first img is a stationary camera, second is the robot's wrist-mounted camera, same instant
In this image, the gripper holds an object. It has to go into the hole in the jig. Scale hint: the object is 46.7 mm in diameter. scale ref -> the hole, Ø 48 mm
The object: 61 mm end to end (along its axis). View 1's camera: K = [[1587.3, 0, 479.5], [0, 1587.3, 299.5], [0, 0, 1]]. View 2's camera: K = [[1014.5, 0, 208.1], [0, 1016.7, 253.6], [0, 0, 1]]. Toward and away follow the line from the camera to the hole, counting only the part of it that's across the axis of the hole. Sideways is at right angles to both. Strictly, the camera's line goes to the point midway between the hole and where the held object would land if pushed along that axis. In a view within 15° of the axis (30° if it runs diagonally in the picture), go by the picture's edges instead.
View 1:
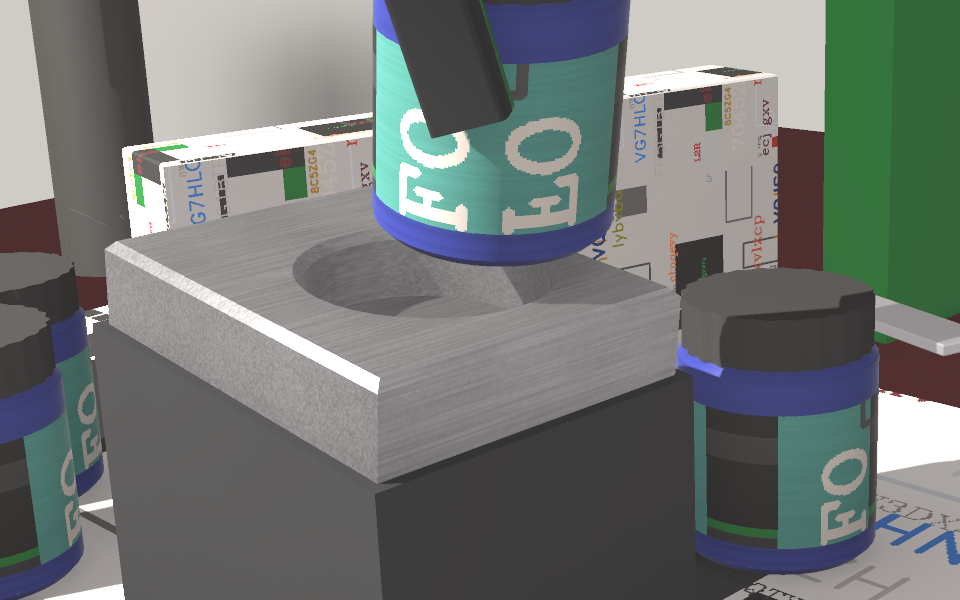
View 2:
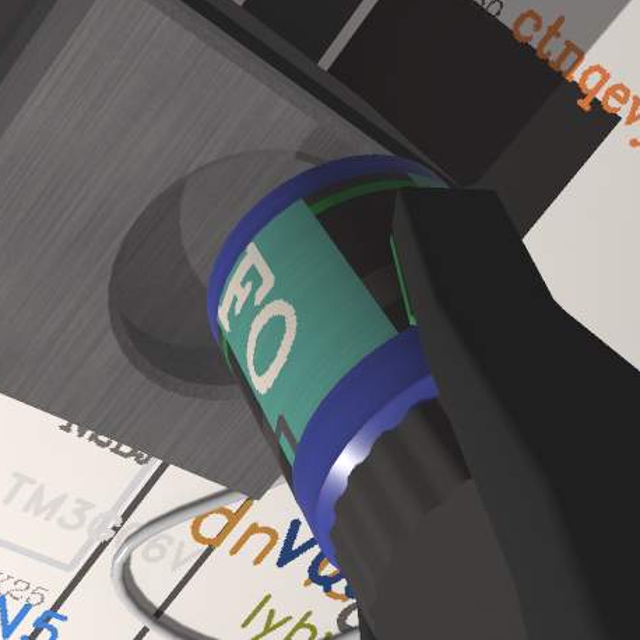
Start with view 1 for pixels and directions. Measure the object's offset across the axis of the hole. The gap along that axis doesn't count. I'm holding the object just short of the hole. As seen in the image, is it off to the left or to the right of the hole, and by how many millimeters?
To the right, 12.6 mm
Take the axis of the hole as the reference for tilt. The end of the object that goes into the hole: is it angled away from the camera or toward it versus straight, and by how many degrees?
Away from the camera, 7°
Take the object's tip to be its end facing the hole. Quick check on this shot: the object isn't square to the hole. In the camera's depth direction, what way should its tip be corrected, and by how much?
Toward the camera, 7°
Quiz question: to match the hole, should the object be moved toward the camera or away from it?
Toward it
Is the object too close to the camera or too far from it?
Too far
